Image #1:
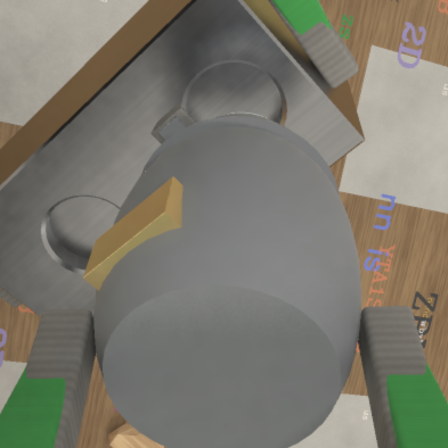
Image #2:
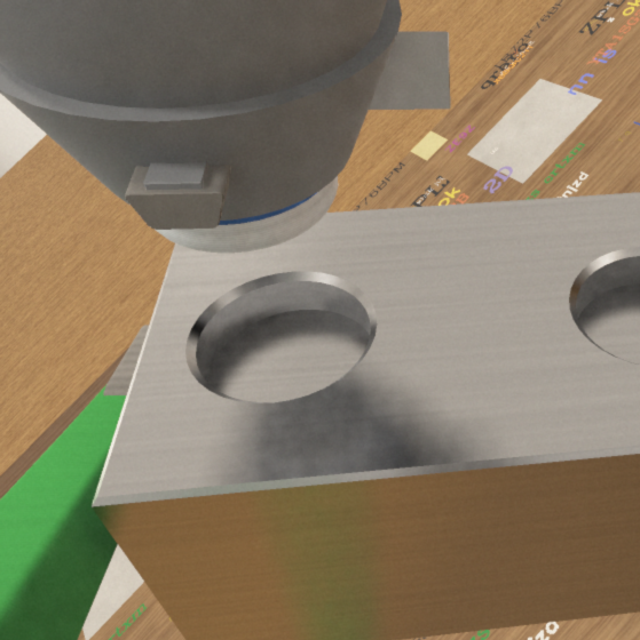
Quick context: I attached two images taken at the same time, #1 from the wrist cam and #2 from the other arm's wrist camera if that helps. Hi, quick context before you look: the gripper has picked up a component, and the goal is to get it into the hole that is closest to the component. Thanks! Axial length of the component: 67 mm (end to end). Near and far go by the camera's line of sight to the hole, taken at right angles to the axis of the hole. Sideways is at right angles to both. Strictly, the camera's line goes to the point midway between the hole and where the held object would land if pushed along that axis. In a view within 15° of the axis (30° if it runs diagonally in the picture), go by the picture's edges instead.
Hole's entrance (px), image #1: (234, 111)
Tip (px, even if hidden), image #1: (242, 157)
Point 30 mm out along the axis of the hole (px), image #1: (234, 175)
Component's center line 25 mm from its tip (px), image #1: (236, 222)
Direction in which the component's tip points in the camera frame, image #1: [0.05, -0.64, 0.77]
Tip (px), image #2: (243, 195)
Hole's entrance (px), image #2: (283, 331)
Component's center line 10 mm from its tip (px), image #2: (223, 117)
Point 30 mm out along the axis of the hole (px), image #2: (217, 124)
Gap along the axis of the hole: 20 mm
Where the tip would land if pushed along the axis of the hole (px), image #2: (282, 319)
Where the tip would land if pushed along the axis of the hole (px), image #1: (242, 118)
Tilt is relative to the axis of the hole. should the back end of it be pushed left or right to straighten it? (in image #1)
right
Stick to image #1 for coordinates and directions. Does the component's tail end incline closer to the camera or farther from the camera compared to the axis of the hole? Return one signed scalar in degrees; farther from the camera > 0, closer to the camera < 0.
1
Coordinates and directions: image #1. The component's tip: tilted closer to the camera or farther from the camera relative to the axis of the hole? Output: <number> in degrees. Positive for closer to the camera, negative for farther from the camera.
1
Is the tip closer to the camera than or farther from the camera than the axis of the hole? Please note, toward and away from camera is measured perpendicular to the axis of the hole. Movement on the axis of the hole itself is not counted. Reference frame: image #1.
Farther
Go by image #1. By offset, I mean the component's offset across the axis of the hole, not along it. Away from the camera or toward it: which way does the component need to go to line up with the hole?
toward
